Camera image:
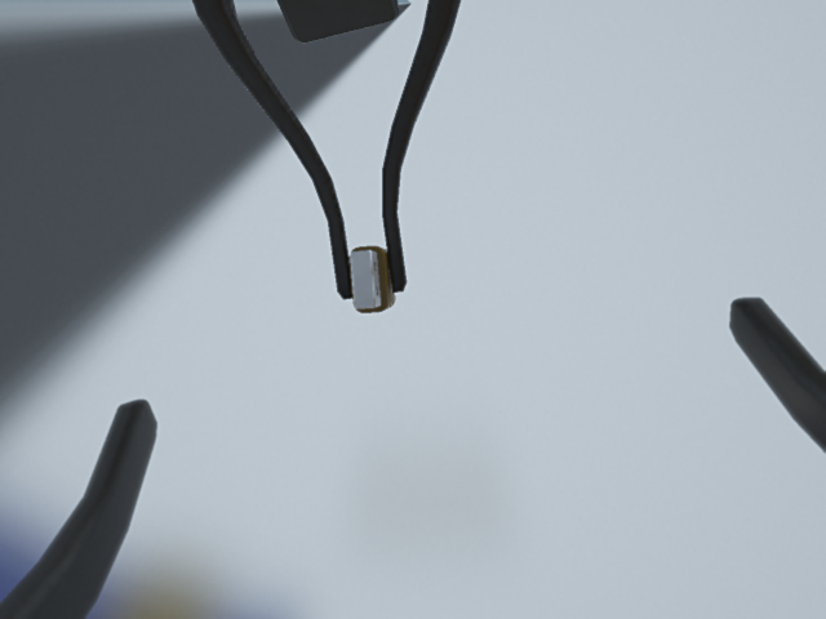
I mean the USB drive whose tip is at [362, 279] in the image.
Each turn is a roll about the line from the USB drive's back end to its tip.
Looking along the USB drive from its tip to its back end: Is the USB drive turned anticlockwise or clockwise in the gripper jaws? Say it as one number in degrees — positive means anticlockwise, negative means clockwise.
-3.1
